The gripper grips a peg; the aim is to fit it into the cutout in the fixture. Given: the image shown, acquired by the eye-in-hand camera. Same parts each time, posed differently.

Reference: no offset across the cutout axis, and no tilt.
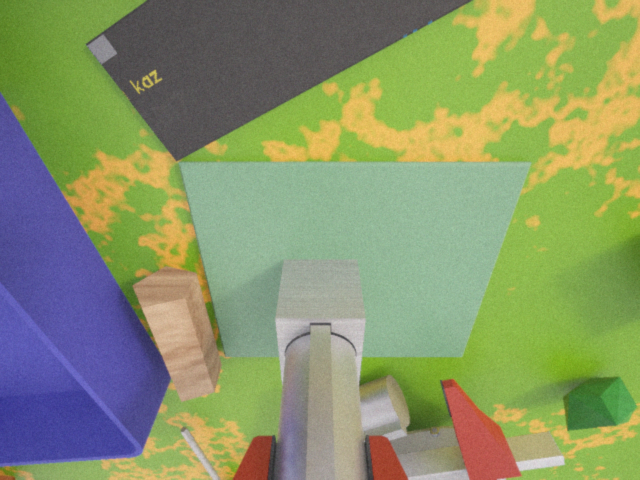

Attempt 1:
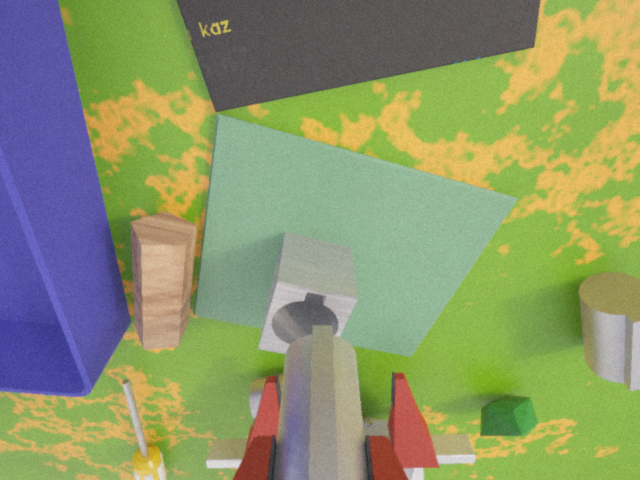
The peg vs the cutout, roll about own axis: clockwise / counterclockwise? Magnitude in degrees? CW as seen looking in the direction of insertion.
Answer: 13.6° counterclockwise

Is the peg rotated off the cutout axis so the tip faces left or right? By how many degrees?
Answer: 0.0°

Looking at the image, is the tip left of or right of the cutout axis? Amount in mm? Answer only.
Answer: 5 mm right
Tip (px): [320, 357]
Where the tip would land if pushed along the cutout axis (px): [320, 328]

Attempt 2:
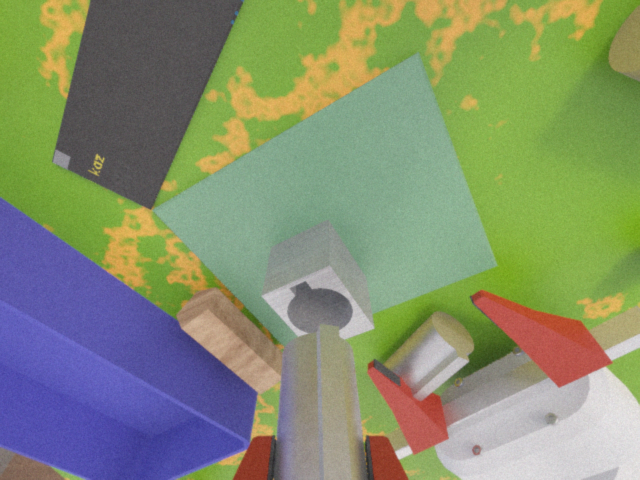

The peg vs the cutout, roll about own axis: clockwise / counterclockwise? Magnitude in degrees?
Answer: 43.1° clockwise

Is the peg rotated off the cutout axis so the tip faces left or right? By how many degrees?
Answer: 1.4° left

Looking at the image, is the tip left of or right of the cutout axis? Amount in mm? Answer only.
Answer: 1 mm left
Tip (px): [317, 355]
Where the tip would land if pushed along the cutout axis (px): [318, 317]

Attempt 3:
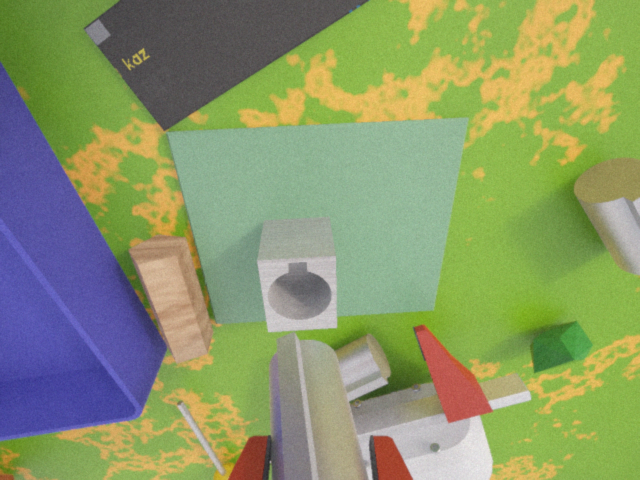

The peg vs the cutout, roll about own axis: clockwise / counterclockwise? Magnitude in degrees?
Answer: 18.6° counterclockwise

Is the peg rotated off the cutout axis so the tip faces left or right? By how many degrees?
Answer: 5.4° left

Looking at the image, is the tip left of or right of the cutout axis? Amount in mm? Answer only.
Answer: 1 mm right
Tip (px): [303, 366]
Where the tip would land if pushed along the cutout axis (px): [302, 316]

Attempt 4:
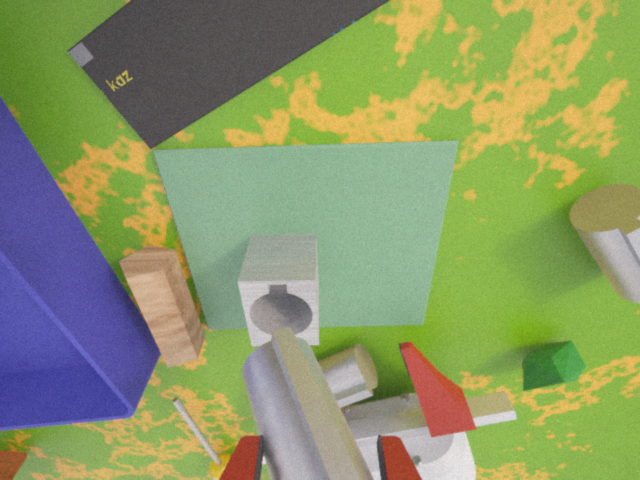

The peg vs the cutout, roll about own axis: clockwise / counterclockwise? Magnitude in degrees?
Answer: 10.3° clockwise

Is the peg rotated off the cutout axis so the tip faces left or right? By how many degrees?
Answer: 22.6° left

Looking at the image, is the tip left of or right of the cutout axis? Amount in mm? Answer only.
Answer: 1 mm right
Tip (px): [277, 362]
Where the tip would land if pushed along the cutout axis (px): [283, 312]

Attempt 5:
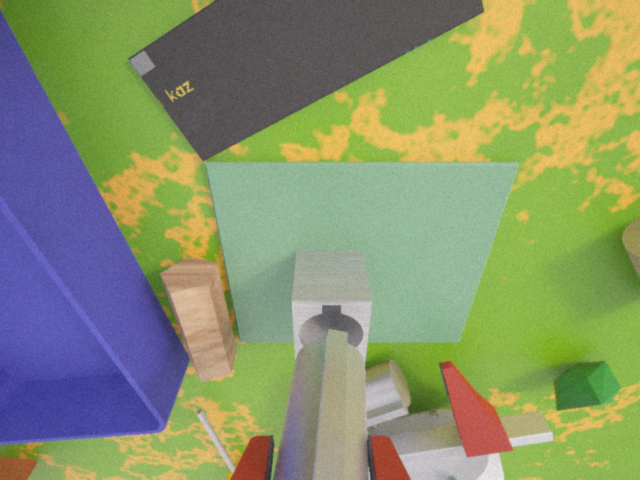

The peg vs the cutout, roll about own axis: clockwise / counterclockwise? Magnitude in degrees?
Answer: 8.6° clockwise

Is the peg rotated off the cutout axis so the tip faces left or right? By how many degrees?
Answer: 4.7° right

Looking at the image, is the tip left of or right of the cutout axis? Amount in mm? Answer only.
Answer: 1 mm left
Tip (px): [330, 364]
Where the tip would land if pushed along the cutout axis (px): [329, 331]

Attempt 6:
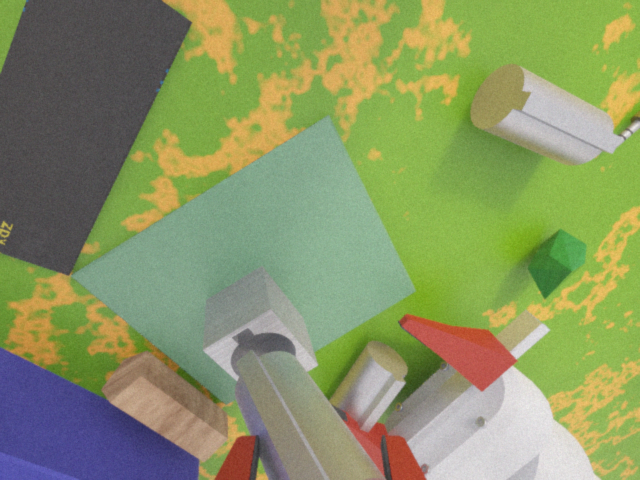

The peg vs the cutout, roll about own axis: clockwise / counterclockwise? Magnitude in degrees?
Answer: 0.6° clockwise

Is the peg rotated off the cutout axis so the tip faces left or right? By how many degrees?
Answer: 14.4° left

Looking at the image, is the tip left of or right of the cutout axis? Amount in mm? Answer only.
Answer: 1 mm right
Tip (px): [269, 382]
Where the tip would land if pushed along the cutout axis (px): [265, 351]

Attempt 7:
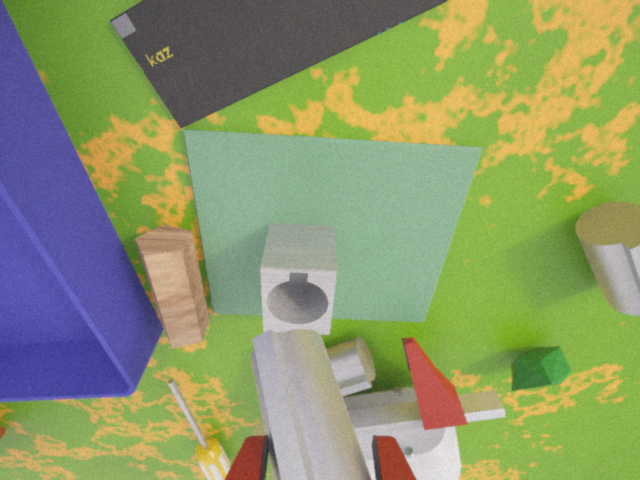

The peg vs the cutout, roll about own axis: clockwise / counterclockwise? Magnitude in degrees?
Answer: 31.3° counterclockwise

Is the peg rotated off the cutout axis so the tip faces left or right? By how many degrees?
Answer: 18.9° left

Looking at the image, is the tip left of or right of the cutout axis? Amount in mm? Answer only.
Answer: 2 mm left
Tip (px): [287, 350]
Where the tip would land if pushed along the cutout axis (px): [292, 293]
